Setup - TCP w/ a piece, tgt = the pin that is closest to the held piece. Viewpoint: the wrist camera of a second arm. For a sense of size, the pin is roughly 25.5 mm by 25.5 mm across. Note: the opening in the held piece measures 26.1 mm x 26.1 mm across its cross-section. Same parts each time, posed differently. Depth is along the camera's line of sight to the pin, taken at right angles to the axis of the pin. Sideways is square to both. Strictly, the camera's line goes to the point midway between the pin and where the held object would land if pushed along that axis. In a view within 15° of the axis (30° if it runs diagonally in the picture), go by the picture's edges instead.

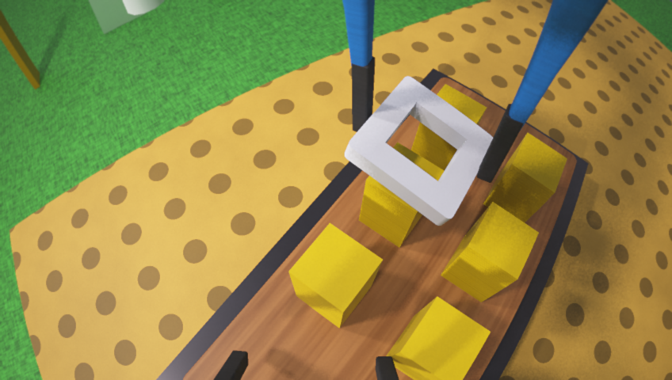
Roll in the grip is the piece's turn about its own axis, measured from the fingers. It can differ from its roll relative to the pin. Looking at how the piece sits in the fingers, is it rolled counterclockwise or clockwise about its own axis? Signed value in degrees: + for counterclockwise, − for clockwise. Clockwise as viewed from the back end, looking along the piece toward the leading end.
-9

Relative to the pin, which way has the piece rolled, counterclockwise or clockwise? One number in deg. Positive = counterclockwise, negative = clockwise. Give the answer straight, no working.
2
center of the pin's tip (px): (406, 175)
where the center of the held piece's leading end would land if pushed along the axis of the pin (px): (414, 166)

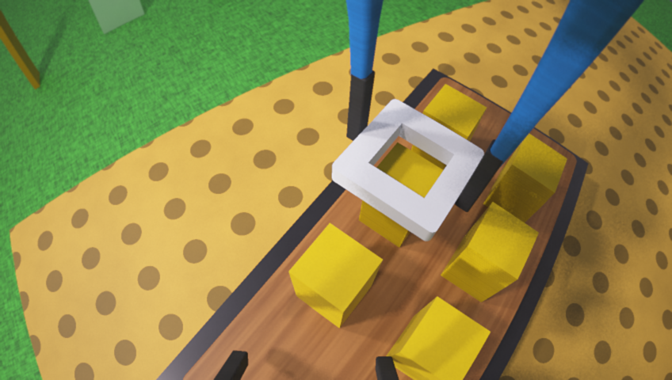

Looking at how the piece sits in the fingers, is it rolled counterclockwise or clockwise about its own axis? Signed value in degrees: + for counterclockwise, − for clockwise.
0

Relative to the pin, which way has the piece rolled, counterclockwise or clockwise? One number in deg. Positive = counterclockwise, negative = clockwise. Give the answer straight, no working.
0
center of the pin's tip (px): (406, 175)
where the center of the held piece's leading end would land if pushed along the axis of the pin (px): (406, 175)

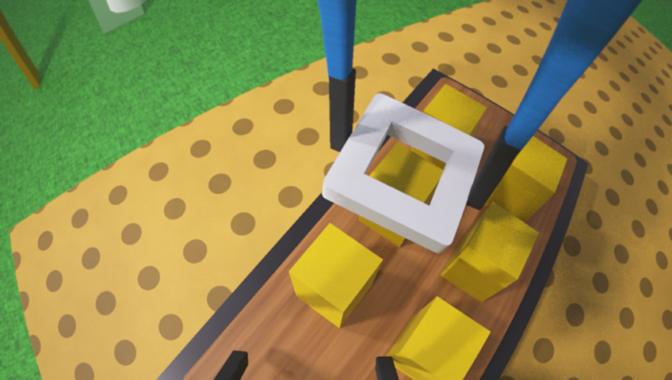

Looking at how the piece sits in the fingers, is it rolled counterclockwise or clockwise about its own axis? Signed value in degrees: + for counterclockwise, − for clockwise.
0

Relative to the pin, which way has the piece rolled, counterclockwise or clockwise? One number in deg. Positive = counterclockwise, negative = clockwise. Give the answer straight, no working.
10
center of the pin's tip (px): (406, 175)
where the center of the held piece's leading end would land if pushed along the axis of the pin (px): (397, 196)

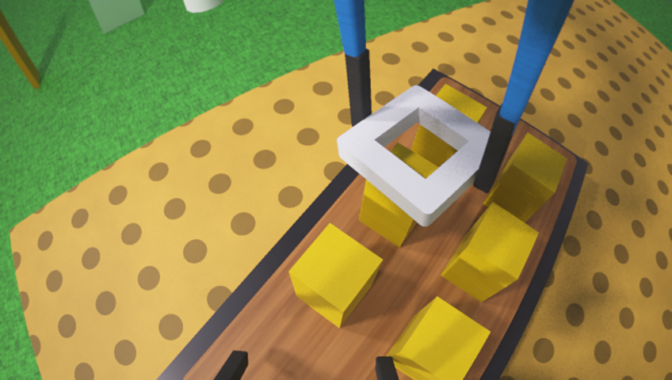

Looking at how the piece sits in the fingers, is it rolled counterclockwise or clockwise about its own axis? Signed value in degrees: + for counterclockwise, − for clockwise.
-12

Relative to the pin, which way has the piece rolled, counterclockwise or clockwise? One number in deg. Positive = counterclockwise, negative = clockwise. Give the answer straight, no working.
-12
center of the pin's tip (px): (406, 175)
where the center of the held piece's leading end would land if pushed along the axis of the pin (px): (412, 175)

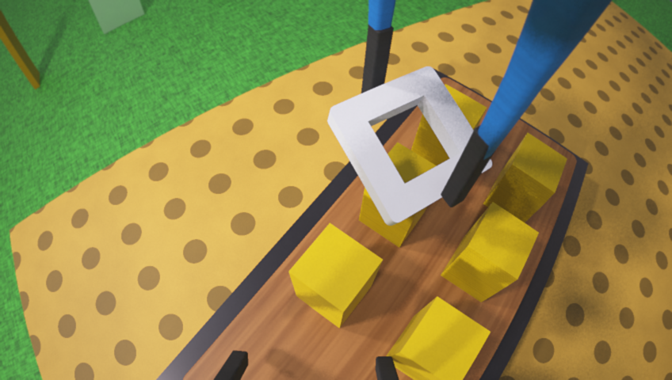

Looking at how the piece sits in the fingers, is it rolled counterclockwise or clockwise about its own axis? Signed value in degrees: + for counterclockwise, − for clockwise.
-1

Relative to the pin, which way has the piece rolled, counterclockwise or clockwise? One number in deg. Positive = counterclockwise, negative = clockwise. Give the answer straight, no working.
-23
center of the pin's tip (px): (406, 175)
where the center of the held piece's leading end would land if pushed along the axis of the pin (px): (399, 172)

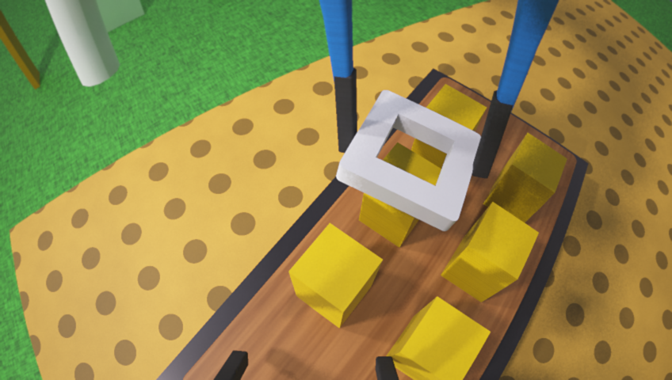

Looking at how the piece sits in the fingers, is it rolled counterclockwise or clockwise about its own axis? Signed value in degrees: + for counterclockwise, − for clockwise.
-10

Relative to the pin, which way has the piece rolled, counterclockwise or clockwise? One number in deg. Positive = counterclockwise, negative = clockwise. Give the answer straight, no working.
11
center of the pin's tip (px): (406, 175)
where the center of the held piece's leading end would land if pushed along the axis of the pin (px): (406, 174)

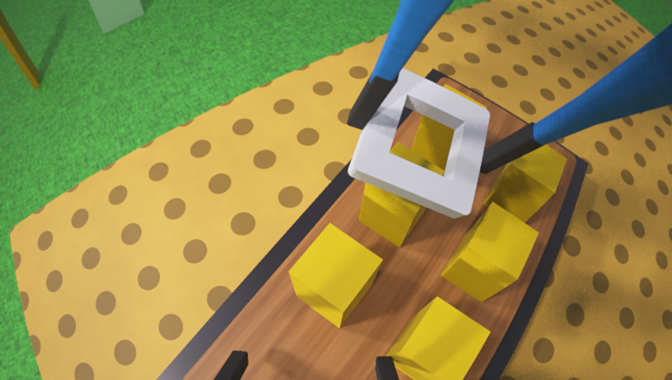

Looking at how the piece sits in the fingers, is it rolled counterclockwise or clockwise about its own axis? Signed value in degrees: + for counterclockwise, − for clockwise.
-5

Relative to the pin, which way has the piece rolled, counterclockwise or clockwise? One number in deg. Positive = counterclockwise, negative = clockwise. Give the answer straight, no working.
19
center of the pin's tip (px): (406, 175)
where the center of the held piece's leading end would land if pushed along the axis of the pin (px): (411, 169)

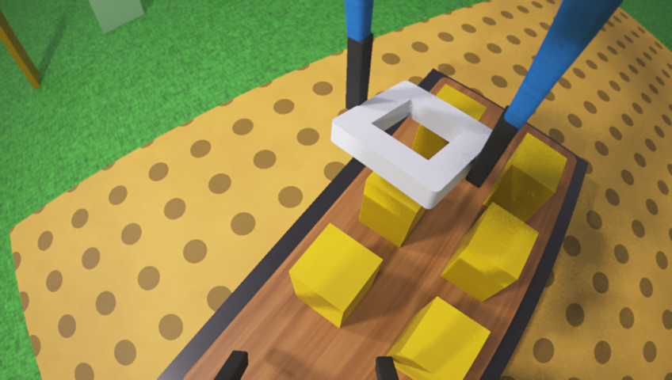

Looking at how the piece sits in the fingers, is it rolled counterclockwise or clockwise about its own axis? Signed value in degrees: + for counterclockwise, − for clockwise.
-9

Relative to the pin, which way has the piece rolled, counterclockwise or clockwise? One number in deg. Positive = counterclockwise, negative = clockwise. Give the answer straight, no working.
-8
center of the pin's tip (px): (406, 175)
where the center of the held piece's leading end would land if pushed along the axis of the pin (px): (405, 171)
